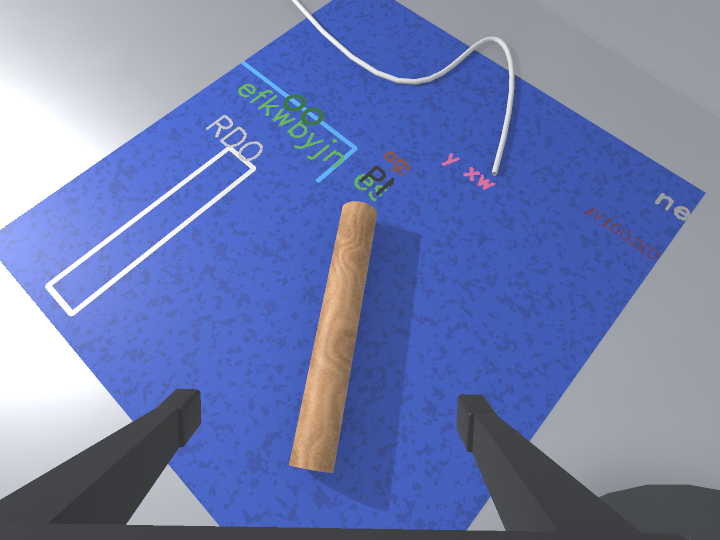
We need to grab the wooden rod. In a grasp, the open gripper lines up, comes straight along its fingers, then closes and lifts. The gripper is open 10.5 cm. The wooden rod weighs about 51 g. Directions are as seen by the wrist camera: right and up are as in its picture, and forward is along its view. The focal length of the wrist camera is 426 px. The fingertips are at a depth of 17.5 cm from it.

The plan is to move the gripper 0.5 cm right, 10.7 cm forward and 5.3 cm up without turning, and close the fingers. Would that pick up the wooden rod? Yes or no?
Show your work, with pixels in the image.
Open fingertips: (269, 275) and (428, 279)
Their height above the table: 1.6 cm
Way in: clear.
The fingers overlap it by 1.5 cm from their tips.
Width at the pads: 2.5 cm
Once gripped, the pads press on it about 15° from head-on.
Weight: about 51 g
Center of mass: (338, 324)
The pads can hold that.
Answer: Yes

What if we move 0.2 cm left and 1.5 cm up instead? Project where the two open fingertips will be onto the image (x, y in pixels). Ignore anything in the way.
(197, 371) and (452, 376)

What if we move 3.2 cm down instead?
(201, 485) and (456, 490)
